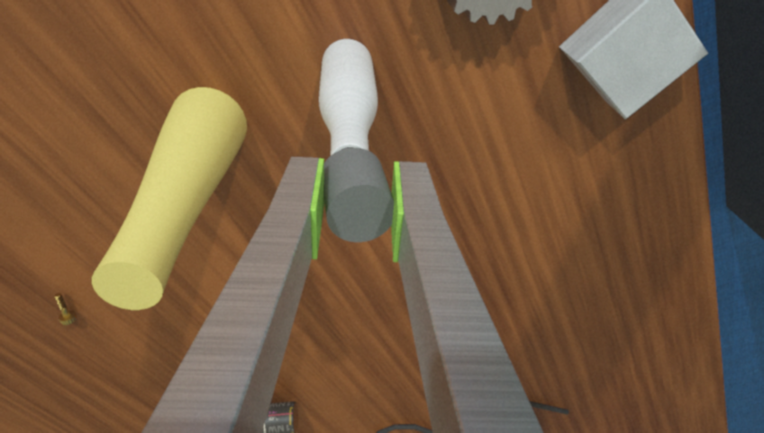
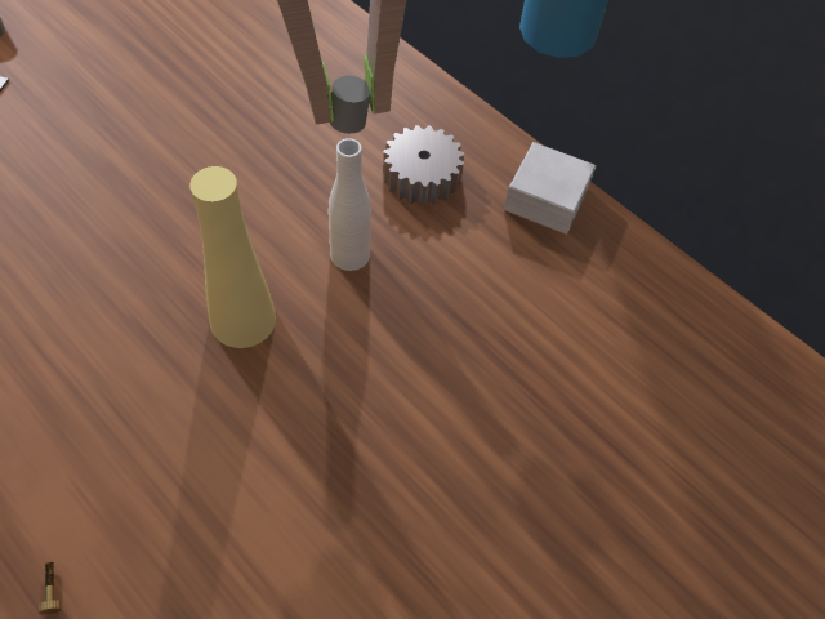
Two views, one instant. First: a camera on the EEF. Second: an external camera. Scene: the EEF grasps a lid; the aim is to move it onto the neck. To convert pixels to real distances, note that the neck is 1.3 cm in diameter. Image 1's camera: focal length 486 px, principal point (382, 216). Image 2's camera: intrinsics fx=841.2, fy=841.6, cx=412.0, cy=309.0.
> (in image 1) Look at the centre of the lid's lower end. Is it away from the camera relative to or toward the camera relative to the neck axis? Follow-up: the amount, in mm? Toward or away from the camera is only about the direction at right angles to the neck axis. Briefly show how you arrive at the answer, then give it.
Image 1: leading end at (351, 174), neck at (350, 161)
Image 2: leading end at (347, 120), neck at (348, 147)
Let g be the gap along the axis, d the offset away from image 1's camera, and s the offset to the right in image 1
s ≈ 0.4 mm
In image 1 it looks 4.0 mm out along the axis: 0.5 g + 0.87 d = 4.0
In image 2 it looks 13.1 mm out along the axis: 0.68 g - 0.71 d + 0.18 s = 13.1
Solving: g = 15.0 mm, d = -4.0 mm
Answer: toward, 4.0 mm
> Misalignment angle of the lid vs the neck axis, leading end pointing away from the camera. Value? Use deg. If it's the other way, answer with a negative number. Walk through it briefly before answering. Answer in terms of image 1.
Leading end at (351, 174)
20 mm back along its center line: (361, 212)
If it were straight, that would be at (353, 213)
The difference has a component of 0.4 px toward the camera
At about 3.02 px/mm, that's 0.4 / 3.02 = 0.1 mm
Its tail end leans asin(0.1 / 20) = 0° that way
Answer: 0
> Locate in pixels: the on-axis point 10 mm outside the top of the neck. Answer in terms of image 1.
(350, 177)
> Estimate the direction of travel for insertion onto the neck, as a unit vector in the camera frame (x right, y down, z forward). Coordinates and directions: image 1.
[-0.07, -0.59, 0.80]
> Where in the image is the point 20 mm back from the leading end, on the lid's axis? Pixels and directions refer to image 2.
(351, 90)
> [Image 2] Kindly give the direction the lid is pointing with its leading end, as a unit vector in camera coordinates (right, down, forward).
[-0.16, 0.56, 0.81]
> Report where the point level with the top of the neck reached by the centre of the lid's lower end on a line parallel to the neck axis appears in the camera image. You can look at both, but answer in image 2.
(347, 141)
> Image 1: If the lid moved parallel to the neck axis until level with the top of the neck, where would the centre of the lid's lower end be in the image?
(351, 150)
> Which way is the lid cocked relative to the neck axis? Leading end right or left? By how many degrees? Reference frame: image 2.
left, 6°
